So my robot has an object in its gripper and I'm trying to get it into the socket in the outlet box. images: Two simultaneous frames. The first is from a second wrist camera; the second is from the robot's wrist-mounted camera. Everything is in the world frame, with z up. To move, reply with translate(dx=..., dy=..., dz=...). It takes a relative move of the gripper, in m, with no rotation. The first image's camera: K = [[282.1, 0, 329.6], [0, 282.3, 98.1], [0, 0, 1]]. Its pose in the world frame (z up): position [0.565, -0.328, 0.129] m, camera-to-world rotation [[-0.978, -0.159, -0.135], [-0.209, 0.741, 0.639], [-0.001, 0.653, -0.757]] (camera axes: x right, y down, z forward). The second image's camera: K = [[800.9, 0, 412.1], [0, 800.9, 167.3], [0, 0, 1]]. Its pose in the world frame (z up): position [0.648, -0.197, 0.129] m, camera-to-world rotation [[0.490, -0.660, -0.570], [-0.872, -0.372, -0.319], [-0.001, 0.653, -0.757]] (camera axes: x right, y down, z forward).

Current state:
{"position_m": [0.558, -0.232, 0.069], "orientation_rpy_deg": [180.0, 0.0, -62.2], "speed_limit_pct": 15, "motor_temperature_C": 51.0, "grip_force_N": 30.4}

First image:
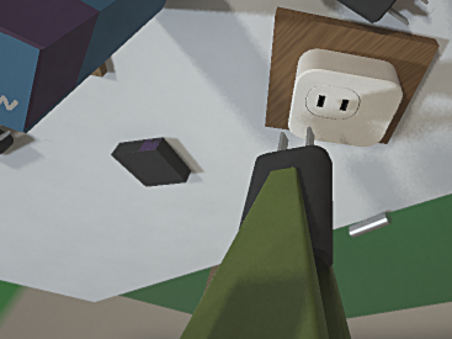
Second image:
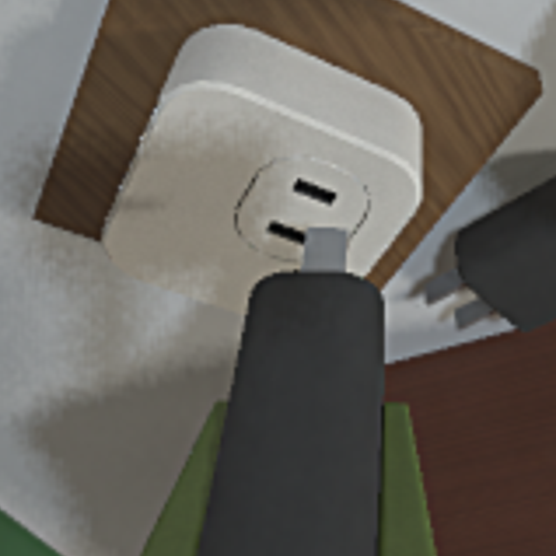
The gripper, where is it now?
[0.558, -0.232, 0.069]
